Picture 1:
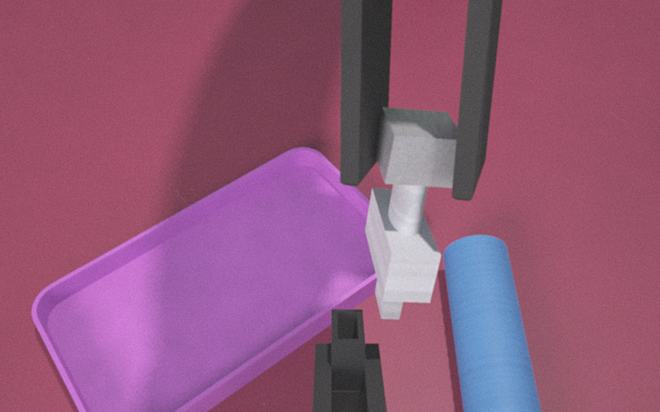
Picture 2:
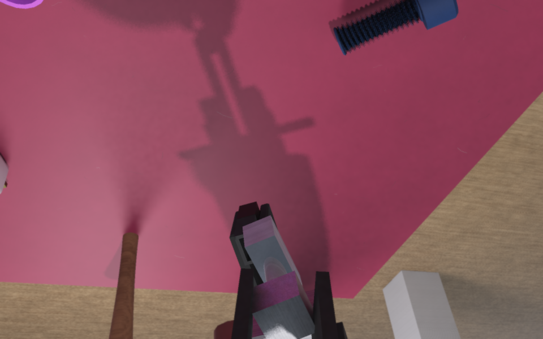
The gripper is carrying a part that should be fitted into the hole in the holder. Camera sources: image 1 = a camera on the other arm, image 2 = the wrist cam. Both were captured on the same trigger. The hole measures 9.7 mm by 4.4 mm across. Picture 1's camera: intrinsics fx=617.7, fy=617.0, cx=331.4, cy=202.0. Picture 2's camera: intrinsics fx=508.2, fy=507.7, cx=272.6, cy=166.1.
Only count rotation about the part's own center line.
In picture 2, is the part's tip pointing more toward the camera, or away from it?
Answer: Away
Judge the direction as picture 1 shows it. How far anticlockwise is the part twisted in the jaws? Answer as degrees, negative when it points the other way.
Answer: 24
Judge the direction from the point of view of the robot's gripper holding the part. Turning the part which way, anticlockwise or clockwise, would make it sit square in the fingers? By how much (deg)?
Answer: Clockwise, 24 deg
